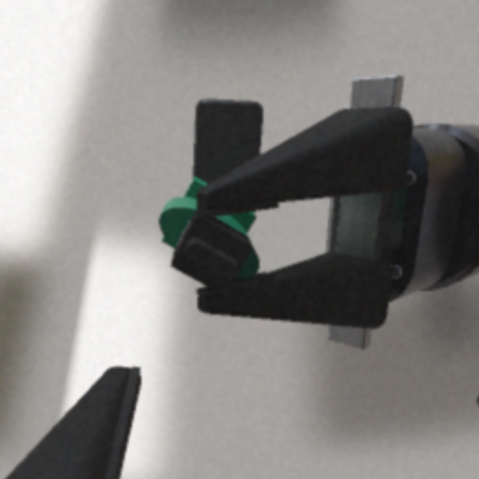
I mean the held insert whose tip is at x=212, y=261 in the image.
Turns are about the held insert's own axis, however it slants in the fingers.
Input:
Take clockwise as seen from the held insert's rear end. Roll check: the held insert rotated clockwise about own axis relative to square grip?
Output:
no
